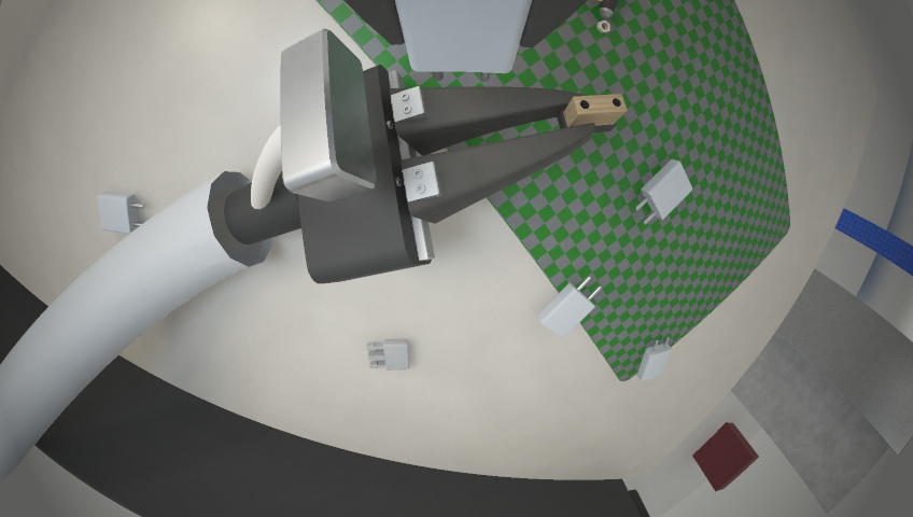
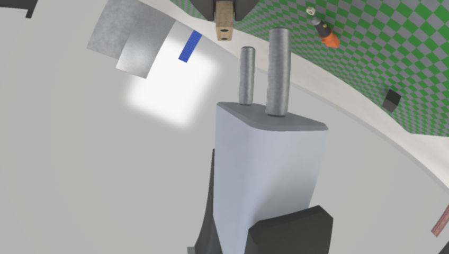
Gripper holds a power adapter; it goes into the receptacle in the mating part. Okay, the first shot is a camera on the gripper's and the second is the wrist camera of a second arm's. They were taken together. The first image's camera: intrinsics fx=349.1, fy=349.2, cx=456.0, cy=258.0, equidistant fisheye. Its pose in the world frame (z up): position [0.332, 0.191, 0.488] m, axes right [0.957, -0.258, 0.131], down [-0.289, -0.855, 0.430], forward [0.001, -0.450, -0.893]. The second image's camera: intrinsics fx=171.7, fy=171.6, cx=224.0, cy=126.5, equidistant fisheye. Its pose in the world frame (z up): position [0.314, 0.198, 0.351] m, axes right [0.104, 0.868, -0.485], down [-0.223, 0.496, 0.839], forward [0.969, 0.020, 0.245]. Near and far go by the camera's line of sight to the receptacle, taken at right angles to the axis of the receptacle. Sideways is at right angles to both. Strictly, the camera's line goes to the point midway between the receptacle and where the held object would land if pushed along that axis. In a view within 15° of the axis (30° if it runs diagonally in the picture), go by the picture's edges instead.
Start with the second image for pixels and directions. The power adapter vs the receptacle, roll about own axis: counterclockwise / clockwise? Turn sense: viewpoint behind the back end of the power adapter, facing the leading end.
clockwise

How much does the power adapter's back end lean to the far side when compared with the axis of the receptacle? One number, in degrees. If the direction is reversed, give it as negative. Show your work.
Leading end at (261, 40)
50 mm back along its center line: (245, 213)
If it were straight, that would be at (252, 213)
The difference has a component of 0.0 px to the far side
At about 2.03 px/mm, that's 0.0 / 2.03 = 0.0 mm
Its back end leans asin(0.0 / 50) = 0° that way
Answer: 0

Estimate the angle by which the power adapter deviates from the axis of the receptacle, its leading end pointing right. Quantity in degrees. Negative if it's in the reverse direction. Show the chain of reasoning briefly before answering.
Leading end at (261, 40)
50 mm back along its center line: (245, 213)
If it were straight, that would be at (252, 213)
The difference has a component of 7.3 px left
At about 3.15 px/mm, that's 7.3 / 3.15 = 2.3 mm
Its back end leans asin(2.3 / 50) = 3° that way, so its leading end points right
Answer: 3

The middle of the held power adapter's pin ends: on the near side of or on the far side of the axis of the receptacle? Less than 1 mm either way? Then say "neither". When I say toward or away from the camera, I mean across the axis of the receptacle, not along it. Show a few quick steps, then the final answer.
The second image: leading end at (261, 40), receptacle at (224, 35)
The first image: leading end at (461, 77), receptacle at (601, 103)
Let g be the gap along the axis, d the offset away from the second image's camera, and s the offset to the right in the second image
s ≈ 13.1 mm
In the second image it looks 0.9 mm out along the axis: 0.95 g + 0.3 d - 0.02 s = 0.9
In the first image it looks -51.6 mm across the axis (right is positive): 0.58 d - 0.81 s = -51.6
Solving: g = 23.5 mm, d = -70.7 mm
Answer: near side
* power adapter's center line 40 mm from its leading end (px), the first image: (462, 19)
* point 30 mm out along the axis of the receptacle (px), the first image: (624, 74)
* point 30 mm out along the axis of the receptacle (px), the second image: (224, 79)
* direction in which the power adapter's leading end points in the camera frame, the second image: [0.05, -0.97, -0.23]
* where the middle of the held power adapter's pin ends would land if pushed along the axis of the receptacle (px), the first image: (461, 102)
